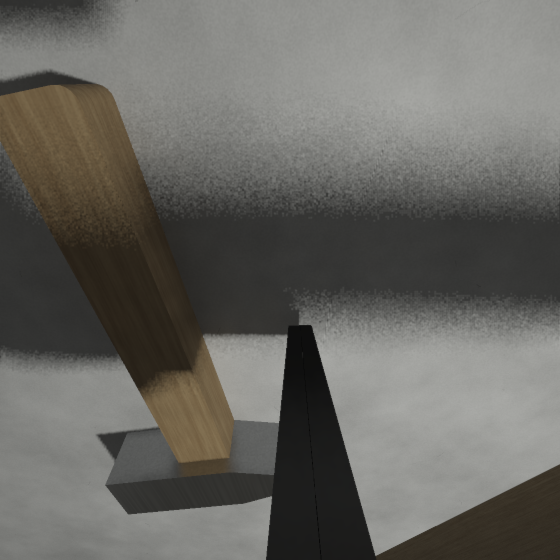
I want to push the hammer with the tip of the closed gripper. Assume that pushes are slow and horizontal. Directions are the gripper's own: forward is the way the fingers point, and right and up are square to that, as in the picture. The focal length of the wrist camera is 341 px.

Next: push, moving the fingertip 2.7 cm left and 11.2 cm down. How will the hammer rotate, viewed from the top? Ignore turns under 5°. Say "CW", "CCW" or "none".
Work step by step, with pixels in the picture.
The push goes from [299, 335] to [253, 472].
In the picture, it goes mostly down.
The center of mass is at [203, 454]. Projected to the push's height, it's at [205, 443].
The push's line passes right of the center of mass.
Pushing down, right of the center of mass, turns it clockwise.
Answer: CW
